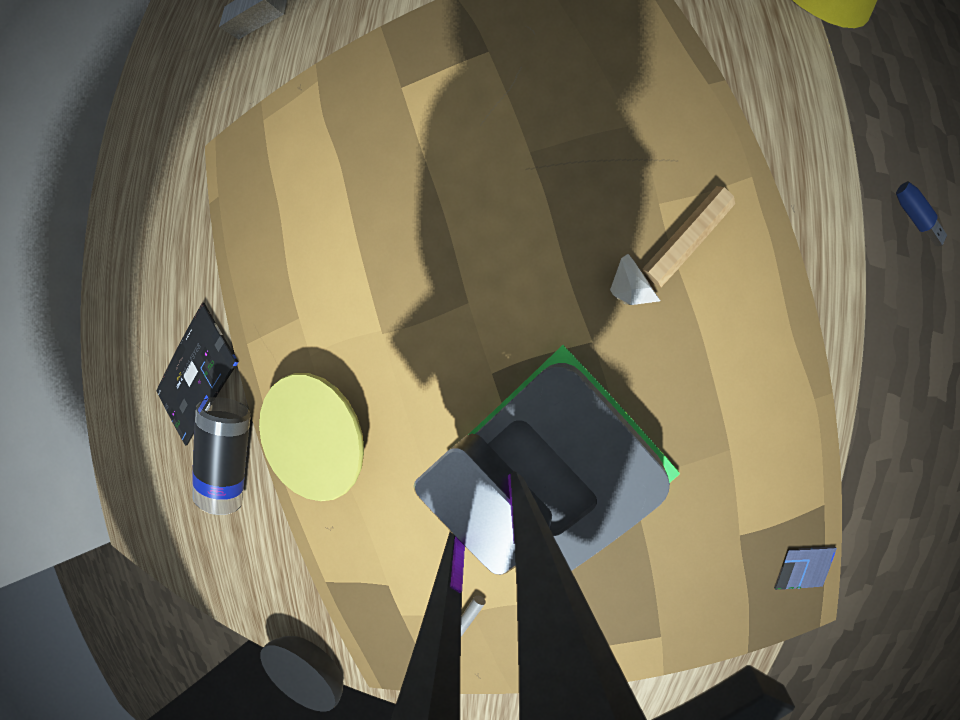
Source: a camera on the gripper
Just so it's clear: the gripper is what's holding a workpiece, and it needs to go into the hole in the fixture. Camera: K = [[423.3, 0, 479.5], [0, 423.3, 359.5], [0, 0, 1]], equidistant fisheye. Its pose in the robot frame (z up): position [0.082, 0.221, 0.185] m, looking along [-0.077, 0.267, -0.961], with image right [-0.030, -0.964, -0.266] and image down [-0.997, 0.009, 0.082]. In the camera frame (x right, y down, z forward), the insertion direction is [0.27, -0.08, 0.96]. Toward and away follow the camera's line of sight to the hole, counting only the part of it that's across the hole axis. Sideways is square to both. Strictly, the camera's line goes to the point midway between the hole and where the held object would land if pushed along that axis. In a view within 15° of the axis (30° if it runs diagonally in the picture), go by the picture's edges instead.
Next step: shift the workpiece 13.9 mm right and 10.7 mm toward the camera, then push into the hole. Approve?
Yes. It's already straight, so go ahead.
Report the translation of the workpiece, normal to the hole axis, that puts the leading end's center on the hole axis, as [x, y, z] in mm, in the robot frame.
[3.6, -17.2, 0.0]
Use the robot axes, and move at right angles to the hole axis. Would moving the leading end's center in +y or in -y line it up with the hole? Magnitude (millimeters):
17.2 mm -y
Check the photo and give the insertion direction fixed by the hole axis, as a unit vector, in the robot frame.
[0.00, 0.00, -1.00]
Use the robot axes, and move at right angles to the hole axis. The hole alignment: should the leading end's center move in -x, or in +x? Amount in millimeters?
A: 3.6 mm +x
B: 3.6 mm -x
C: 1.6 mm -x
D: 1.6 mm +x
A
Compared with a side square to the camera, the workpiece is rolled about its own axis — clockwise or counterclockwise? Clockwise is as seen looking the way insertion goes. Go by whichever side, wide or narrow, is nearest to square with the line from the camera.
Clockwise
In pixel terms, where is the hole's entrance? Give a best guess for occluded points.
[537, 480]
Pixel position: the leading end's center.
[492, 492]
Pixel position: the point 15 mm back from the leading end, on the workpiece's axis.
[482, 507]
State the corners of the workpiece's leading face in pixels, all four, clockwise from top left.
[433, 468], [474, 431], [554, 515], [509, 548]
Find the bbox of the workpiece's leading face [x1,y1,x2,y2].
[433, 431, 554, 548]
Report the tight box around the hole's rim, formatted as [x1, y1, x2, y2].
[472, 414, 602, 540]
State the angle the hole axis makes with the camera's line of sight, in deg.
22
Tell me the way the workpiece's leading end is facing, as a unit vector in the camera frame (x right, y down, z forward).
[0.27, -0.08, 0.96]
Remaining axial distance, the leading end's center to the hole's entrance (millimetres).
7.1 mm
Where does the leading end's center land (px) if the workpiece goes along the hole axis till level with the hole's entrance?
[496, 486]
